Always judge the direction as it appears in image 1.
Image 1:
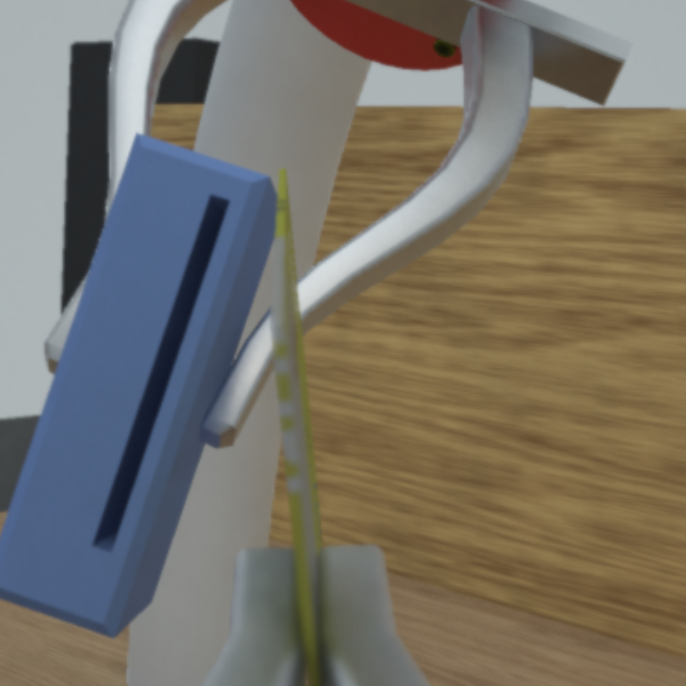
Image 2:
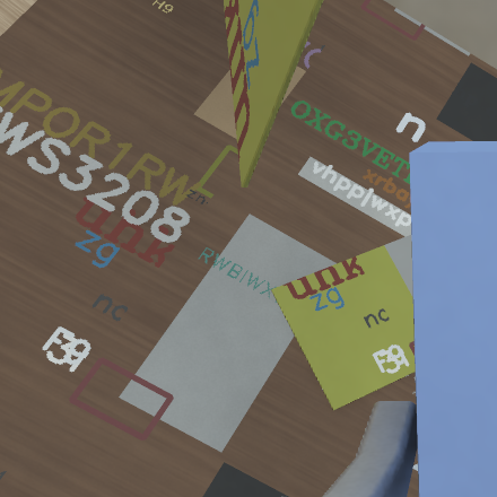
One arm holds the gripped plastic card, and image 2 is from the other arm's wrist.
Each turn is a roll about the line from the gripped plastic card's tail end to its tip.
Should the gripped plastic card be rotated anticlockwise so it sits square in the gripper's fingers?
No
